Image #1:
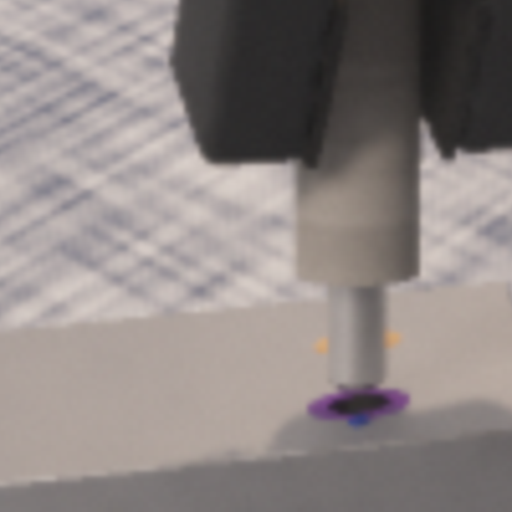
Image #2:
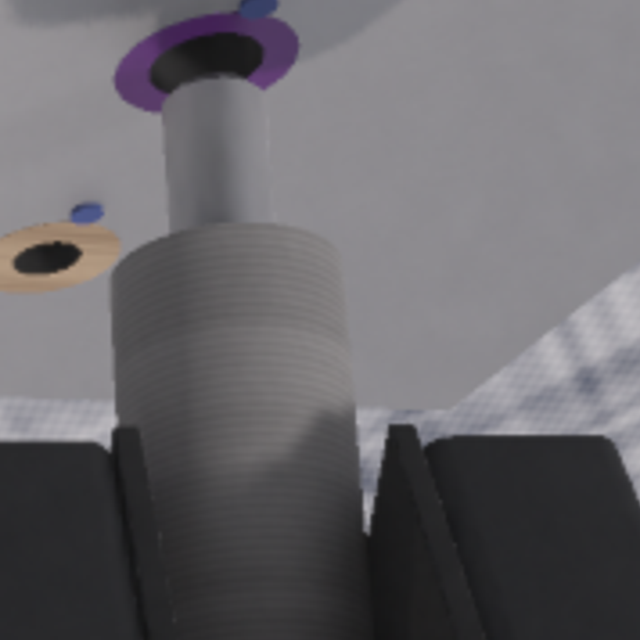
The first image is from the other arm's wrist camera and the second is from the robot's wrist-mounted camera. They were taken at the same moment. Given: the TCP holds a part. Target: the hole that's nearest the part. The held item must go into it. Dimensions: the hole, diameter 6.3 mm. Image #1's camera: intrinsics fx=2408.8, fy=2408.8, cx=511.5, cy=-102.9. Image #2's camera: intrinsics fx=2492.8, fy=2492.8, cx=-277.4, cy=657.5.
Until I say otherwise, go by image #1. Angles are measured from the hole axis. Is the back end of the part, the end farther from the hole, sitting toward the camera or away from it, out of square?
Away from it

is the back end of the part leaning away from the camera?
yes

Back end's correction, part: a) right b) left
b
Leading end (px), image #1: (356, 387)
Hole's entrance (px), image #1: (359, 404)
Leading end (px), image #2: (212, 91)
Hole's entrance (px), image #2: (206, 64)
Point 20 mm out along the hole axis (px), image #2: (269, 400)
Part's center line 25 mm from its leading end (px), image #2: (242, 525)
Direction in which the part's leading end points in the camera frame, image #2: [0.00, -0.95, 0.30]
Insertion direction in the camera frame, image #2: [-0.10, -0.94, 0.32]
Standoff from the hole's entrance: 2 mm
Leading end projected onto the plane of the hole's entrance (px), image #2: (207, 64)
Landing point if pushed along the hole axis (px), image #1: (358, 404)
